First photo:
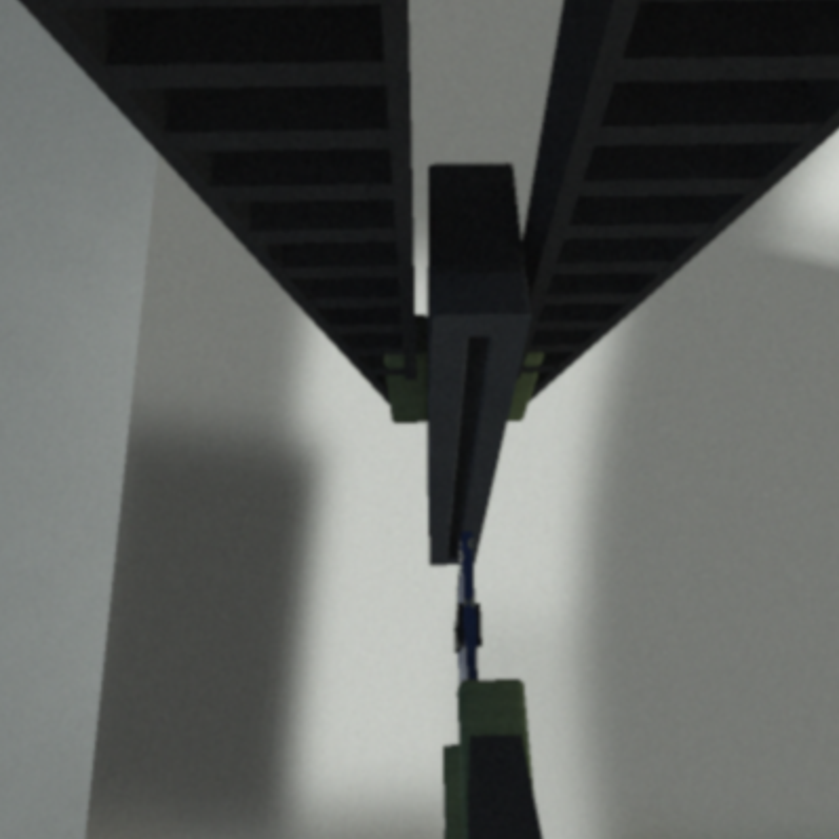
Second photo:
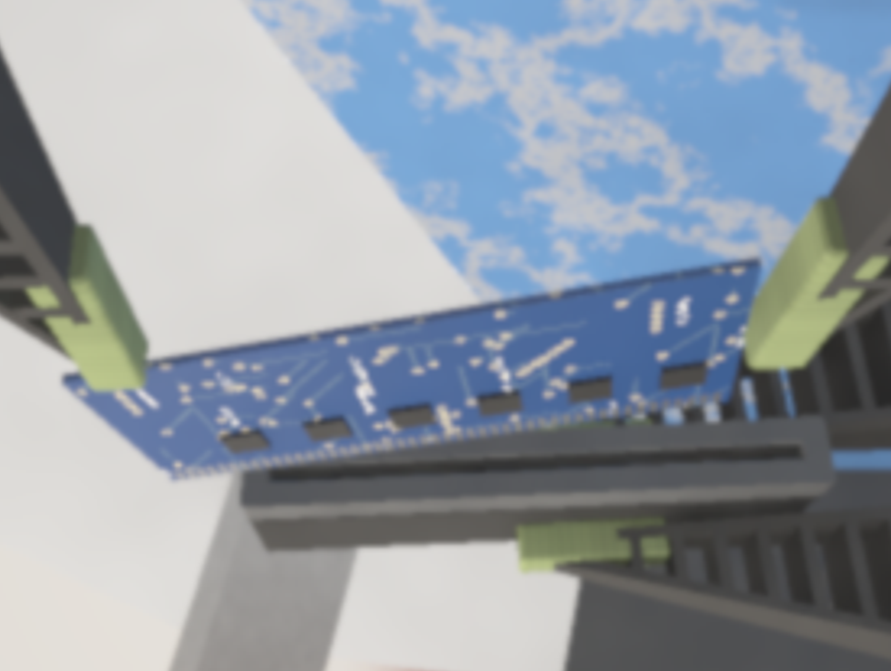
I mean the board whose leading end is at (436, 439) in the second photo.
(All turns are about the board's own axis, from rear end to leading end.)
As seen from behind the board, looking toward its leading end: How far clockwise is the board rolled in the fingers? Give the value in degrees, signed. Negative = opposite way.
-2
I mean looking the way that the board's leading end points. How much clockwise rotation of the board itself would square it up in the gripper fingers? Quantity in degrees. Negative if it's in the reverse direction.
2
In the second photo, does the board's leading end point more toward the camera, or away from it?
away
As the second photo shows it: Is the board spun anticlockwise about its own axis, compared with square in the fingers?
yes
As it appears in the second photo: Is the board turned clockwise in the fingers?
no
